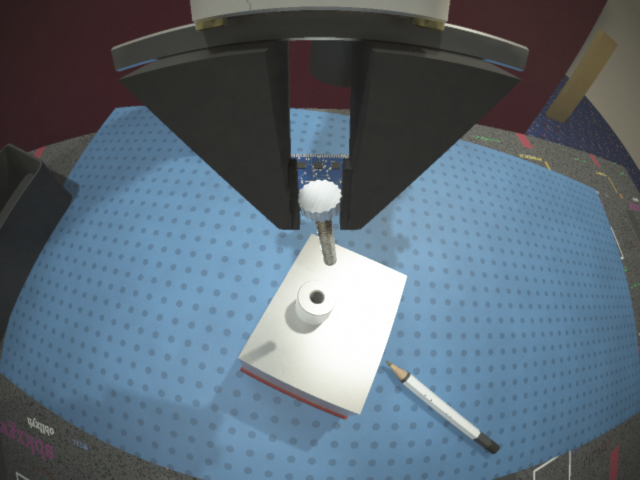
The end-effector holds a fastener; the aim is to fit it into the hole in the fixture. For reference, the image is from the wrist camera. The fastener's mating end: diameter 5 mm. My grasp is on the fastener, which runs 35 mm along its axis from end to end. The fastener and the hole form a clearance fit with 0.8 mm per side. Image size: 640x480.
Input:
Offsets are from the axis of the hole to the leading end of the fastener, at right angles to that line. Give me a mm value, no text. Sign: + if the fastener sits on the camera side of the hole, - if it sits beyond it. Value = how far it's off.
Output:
1.1

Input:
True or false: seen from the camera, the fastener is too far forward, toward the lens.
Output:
True

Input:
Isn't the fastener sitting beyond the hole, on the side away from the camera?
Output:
No

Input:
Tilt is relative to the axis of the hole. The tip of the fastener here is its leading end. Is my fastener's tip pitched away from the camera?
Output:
Yes.

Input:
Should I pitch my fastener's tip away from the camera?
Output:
No.

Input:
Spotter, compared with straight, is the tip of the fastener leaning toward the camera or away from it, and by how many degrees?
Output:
Away from the camera, 7°

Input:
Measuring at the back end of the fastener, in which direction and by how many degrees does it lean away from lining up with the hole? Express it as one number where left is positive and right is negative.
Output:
+14°
